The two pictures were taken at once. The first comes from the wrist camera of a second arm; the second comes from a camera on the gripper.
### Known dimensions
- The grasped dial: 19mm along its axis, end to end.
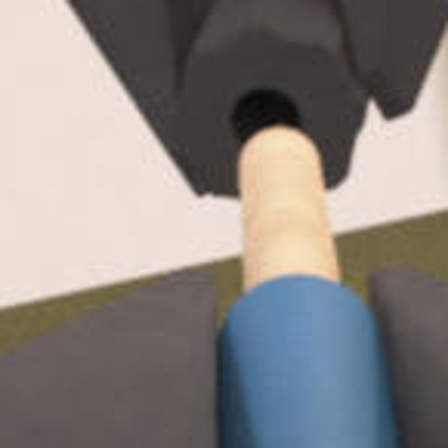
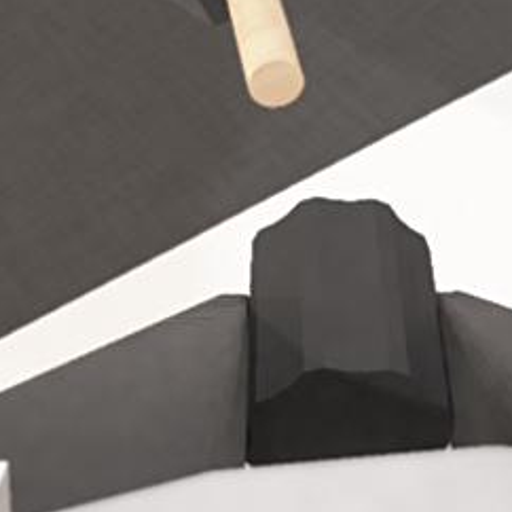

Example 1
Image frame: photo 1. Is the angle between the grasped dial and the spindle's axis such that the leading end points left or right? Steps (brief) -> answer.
Leading end at [266, 122]
10 mm back along its center line: [279, 83]
If it were straight, that would be at [263, 89]
The difference has a component of 16.6 px right
At about 11.84 px/mm, that's 16.6 / 11.84 = 1.4 mm
Its back end leans asin(1.4 / 10) = 8° that way, so its leading end points left
So: Left
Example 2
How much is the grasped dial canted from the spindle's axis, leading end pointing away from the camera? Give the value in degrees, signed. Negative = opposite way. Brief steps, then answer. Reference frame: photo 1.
Leading end at [266, 122]
10 mm back along its center line: [279, 83]
If it were straight, that would be at [263, 89]
The difference has a component of 5.3 px closer to the camera
At about 11.51 px/mm, that's 5.3 / 11.51 = 0.5 mm
Its back end leans asin(0.5 / 10) = 3° that way, so its leading end points farther from the camera
So: 3
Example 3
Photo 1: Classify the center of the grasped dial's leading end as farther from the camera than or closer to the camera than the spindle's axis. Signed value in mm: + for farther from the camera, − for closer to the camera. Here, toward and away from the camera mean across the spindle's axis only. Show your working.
Photo 1: leading end at [266, 122], spindle at [279, 167]
Photo 2: leading end at [338, 263], spindle at [276, 83]
Let g be the gap along the axis, d the offset away from photo 1's camera, and s the offset to the right in photo 1
s ≈ -0.6 mm
In photo 1 it looks 3.6 mm out along the axis: 0.29 g - 0.96 d - 0.01 s = 3.6
In photo 2 it looks 16.1 mm out along the axis: 0.57 g + 0.81 d + 0.12 s = 16.1
Solving: g = 23.6 mm, d = 3.4 mm
So: 3.4
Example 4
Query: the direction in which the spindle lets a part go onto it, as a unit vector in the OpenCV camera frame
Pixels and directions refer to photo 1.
[-0.01, 0.15, -0.99]
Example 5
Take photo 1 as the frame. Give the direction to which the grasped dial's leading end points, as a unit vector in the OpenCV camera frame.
[-0.15, 0.21, -0.97]
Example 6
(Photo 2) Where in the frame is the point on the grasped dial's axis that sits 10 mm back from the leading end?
[343, 349]
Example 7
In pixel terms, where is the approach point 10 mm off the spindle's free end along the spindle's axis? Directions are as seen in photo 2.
[292, 143]
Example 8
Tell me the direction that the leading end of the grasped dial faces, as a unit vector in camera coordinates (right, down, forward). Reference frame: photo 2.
[0.02, -0.52, 0.85]
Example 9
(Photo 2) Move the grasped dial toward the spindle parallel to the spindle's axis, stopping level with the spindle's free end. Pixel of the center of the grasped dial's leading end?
[294, 107]
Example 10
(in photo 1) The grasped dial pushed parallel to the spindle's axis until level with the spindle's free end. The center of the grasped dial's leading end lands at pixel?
[274, 216]
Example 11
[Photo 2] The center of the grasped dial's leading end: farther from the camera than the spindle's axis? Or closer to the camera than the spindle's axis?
Farther
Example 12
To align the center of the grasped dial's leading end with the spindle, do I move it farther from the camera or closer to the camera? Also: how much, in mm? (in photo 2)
3.3 mm closer
